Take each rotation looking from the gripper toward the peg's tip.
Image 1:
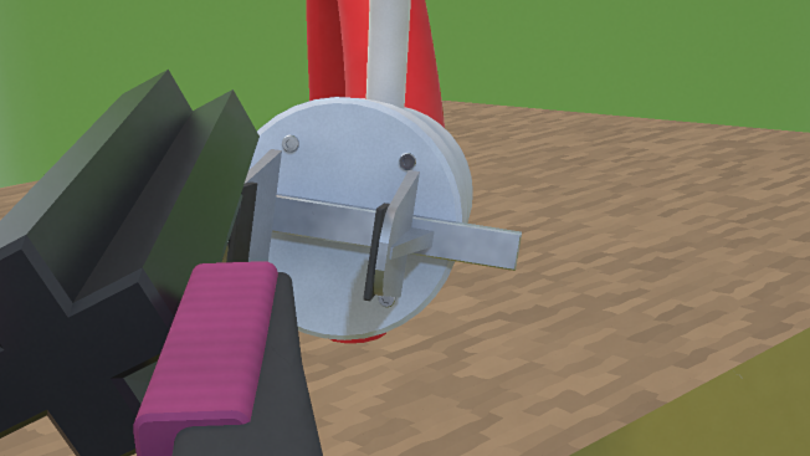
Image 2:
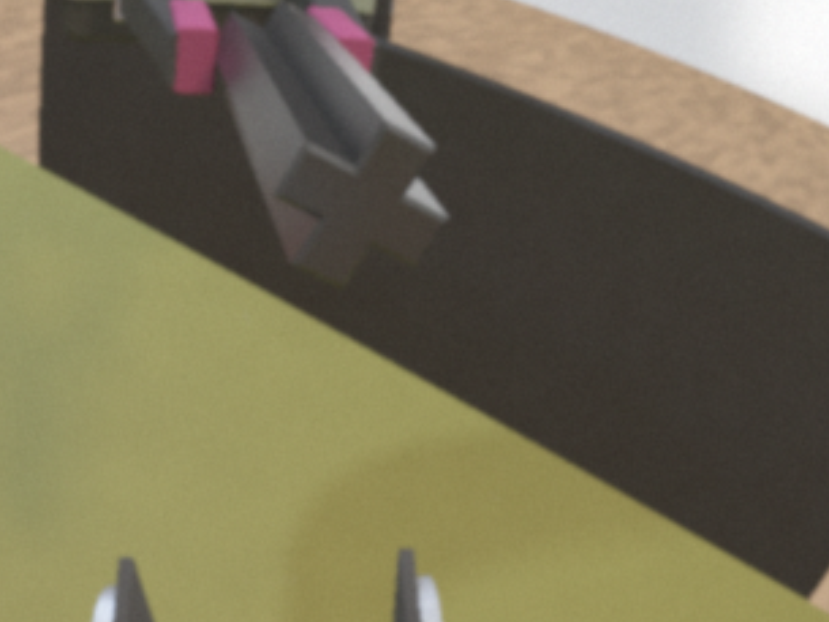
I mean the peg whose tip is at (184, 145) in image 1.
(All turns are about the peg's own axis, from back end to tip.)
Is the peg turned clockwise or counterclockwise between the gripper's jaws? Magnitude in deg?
Counterclockwise, 25.4°
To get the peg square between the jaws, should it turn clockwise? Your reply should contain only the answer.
Yes
